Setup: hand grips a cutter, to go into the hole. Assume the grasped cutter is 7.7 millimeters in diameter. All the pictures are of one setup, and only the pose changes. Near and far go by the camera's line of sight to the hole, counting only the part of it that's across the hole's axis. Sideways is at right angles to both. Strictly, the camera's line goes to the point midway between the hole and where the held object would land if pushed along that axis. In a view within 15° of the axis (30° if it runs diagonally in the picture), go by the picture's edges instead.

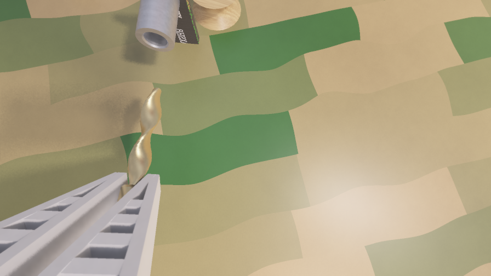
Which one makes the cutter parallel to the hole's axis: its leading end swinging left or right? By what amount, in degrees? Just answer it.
Left, 4.8°
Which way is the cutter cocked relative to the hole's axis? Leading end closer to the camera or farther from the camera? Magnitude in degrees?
Farther, 9.0°
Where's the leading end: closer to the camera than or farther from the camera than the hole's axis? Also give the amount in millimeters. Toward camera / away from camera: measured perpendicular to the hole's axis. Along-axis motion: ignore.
Closer, 2 mm
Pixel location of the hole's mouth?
(155, 40)
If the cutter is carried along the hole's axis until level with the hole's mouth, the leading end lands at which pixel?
(163, 40)
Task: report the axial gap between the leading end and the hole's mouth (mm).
24 mm

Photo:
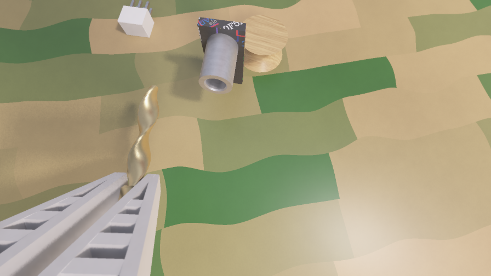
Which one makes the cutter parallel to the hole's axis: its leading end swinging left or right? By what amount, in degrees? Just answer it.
Right, 3.8°
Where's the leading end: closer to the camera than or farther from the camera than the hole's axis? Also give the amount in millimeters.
Closer, 1 mm
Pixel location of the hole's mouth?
(215, 85)
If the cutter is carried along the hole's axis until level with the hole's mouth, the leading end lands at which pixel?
(159, 67)
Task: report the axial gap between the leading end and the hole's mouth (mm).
11 mm

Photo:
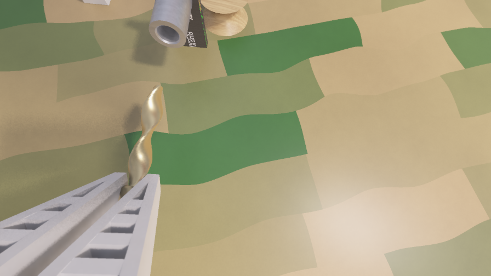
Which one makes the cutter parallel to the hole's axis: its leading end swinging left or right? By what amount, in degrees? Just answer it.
Left, 1.8°
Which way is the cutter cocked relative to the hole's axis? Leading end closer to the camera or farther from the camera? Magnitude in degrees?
Closer, 2.0°
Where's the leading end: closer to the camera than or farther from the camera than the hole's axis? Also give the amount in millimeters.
Closer, 2 mm
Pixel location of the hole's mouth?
(167, 35)
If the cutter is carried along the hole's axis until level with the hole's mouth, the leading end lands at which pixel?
(169, 32)
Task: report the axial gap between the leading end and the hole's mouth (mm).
29 mm
